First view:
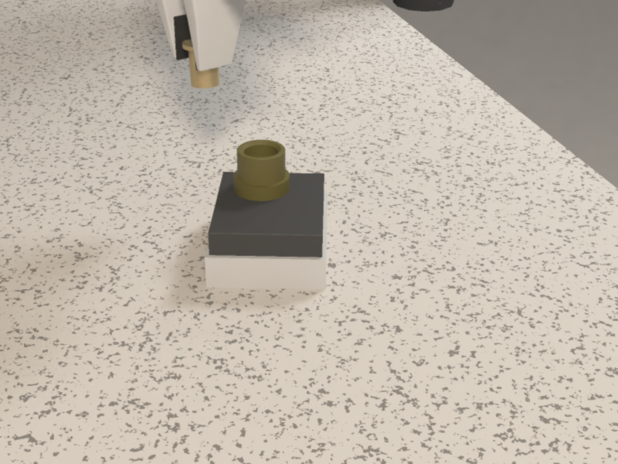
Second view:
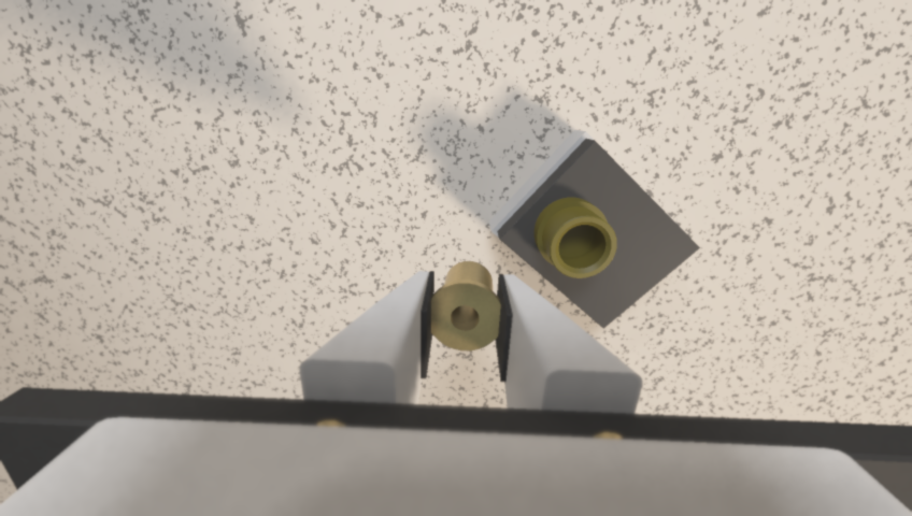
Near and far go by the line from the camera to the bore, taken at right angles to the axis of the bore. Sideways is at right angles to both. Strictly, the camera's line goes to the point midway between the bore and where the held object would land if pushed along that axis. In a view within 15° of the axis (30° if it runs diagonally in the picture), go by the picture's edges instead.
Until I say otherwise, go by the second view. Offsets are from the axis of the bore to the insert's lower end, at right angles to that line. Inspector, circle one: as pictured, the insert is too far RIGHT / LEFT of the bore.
Left
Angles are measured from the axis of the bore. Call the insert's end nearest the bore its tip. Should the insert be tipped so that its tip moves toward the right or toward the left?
Its tip should move toward the left.
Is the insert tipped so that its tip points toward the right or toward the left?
Its tip points toward the right.
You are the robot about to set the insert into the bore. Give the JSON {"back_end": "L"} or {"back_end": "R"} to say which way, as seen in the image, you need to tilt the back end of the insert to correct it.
{"back_end": "R"}
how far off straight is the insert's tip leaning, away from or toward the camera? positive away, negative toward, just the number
+1.8°
